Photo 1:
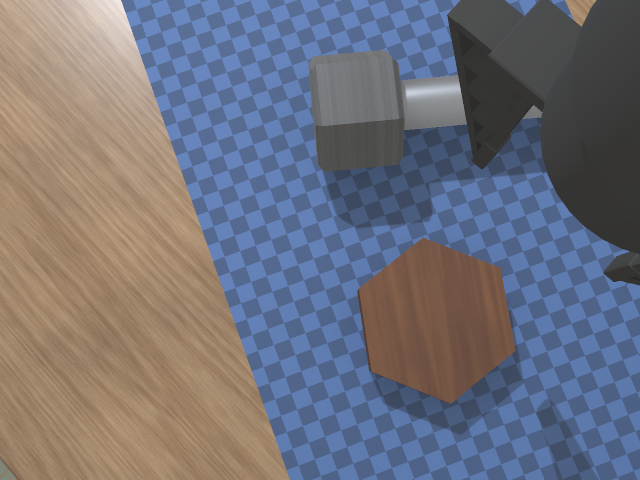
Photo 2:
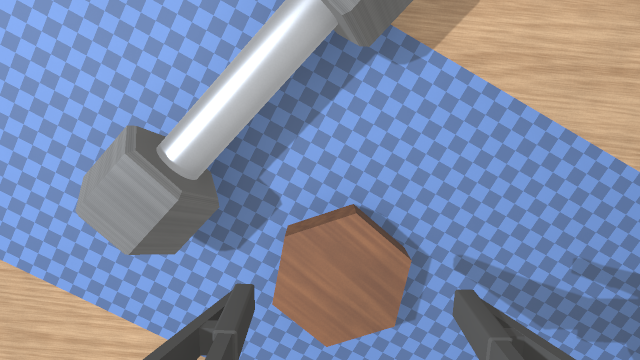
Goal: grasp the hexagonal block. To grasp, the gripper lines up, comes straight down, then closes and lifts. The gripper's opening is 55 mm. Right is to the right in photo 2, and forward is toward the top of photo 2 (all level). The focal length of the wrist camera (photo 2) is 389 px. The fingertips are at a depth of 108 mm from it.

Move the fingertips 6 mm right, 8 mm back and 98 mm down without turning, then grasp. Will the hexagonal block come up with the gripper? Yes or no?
No

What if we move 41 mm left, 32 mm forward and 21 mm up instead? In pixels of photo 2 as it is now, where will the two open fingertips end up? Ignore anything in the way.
(37, 205) and (299, 212)

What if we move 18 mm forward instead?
(252, 236) and (457, 241)

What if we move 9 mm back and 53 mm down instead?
(277, 255) and (409, 258)

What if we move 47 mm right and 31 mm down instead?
(402, 254) and (556, 258)

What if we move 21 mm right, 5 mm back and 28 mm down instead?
(328, 270) and (486, 274)
